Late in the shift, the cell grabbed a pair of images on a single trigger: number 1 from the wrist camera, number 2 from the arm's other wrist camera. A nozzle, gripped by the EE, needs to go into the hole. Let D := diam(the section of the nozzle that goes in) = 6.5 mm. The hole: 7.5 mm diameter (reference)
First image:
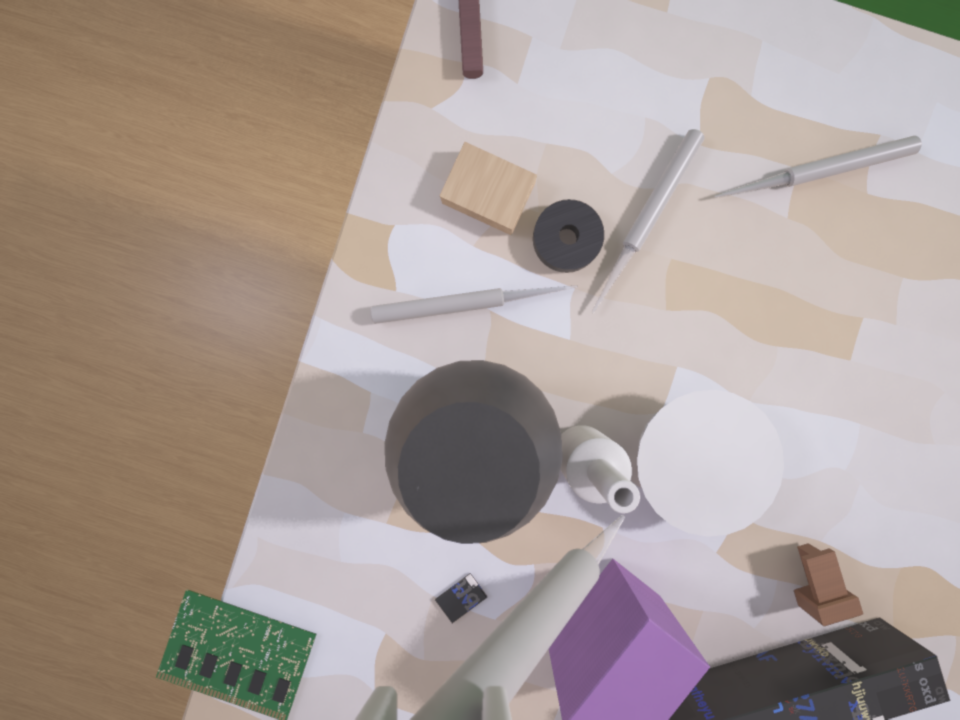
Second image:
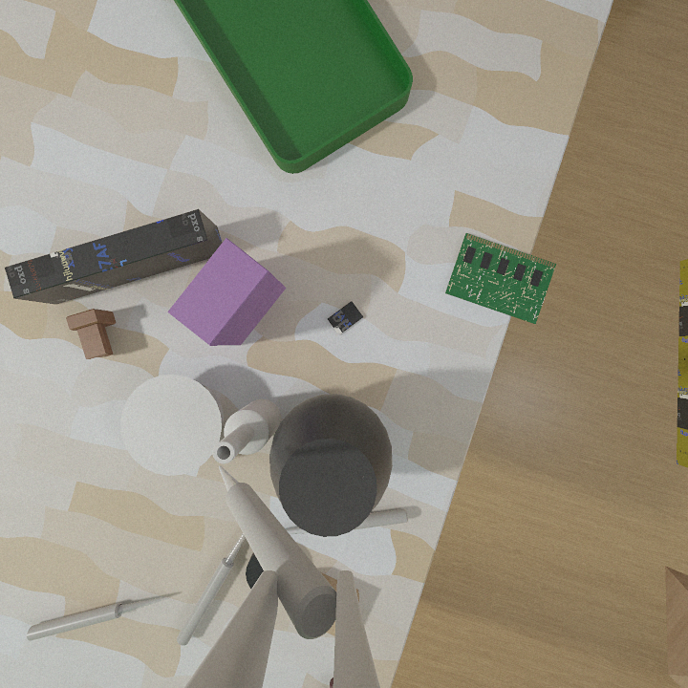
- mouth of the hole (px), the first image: x=623, y=497
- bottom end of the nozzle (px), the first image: x=622, y=516
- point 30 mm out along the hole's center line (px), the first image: x=648, y=523
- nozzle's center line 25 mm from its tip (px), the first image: x=600, y=544
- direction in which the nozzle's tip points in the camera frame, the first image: [0.48, -0.04, 0.87]
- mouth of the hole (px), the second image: x=223, y=452
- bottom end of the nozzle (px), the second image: x=220, y=467
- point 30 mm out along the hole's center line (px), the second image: x=201, y=472
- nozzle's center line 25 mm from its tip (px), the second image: x=230, y=482
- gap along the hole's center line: 23.0 mm
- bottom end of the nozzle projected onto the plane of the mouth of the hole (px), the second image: x=235, y=452
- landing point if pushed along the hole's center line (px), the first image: x=607, y=497

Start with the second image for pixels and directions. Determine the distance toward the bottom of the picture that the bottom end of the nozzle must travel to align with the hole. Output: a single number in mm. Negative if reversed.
+0.2

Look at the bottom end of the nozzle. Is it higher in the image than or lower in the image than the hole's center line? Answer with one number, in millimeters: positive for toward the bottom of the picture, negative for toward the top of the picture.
-0.2

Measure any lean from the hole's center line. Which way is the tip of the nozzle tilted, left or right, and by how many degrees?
Left, 29 degrees

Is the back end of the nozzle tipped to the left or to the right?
right

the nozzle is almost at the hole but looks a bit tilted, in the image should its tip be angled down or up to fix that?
its tip should be angled up.

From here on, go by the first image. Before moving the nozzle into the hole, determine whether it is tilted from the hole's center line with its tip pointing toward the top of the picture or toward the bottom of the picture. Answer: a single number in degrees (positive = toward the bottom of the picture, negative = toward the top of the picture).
-3

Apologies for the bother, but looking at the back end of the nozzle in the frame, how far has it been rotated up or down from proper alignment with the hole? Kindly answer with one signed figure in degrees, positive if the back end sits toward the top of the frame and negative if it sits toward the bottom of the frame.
-3°
